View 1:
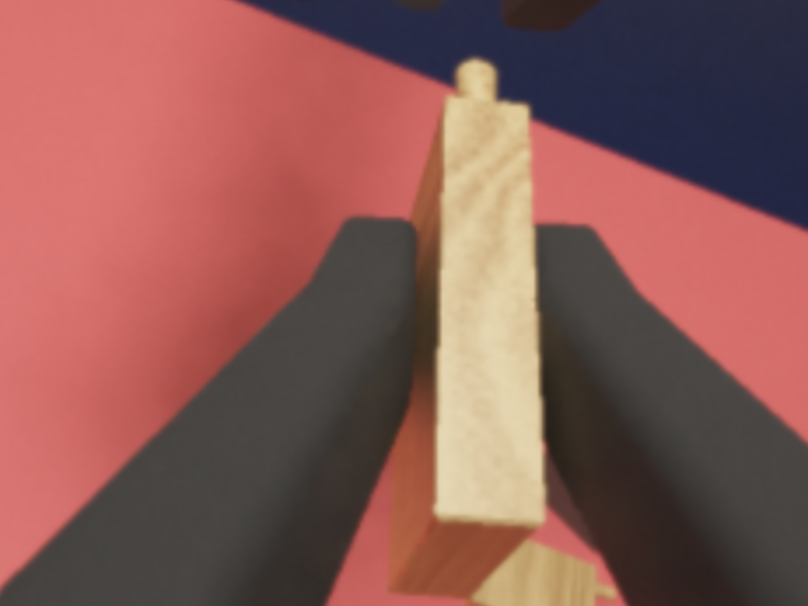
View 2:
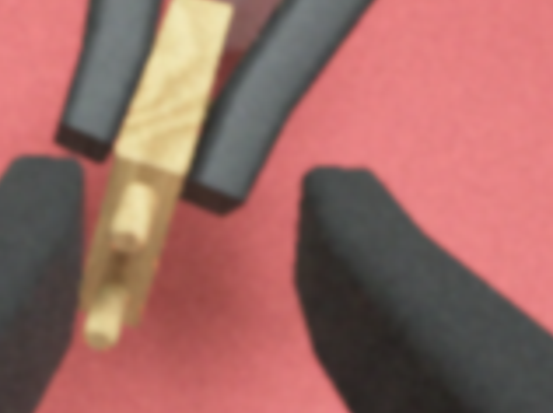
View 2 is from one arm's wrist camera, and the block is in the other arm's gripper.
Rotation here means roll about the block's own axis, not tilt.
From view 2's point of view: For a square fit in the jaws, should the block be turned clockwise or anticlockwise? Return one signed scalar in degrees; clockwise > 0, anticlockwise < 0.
8.4
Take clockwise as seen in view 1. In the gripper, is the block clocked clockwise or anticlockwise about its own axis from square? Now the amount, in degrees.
8.4° clockwise
